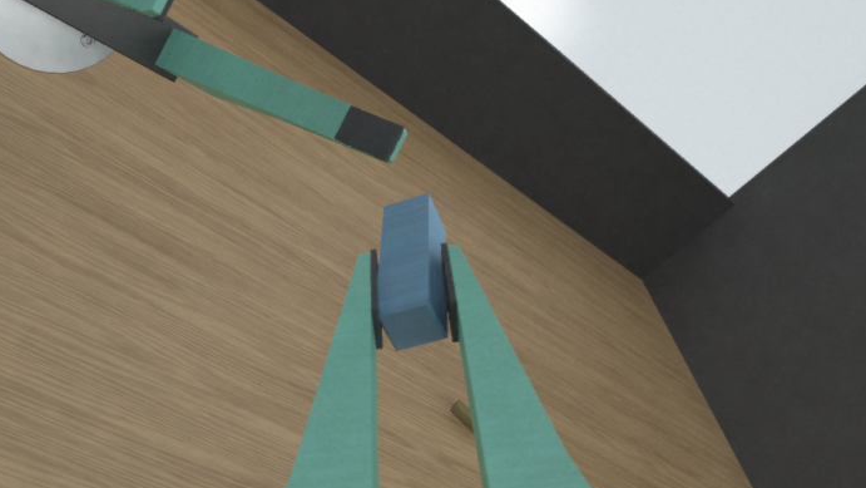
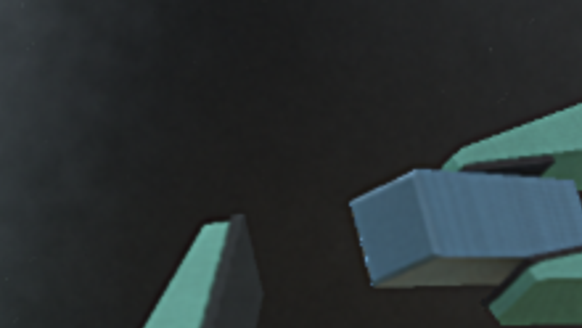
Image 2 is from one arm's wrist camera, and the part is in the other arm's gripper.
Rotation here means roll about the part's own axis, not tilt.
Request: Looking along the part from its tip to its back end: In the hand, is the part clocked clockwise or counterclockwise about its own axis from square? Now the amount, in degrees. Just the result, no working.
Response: clockwise, 17°
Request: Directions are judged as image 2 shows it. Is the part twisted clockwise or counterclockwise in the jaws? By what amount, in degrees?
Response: clockwise, 17°
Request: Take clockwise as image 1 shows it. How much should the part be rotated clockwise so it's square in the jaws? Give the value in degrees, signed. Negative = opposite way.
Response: 17
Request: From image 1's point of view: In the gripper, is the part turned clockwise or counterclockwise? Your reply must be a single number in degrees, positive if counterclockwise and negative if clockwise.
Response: 17
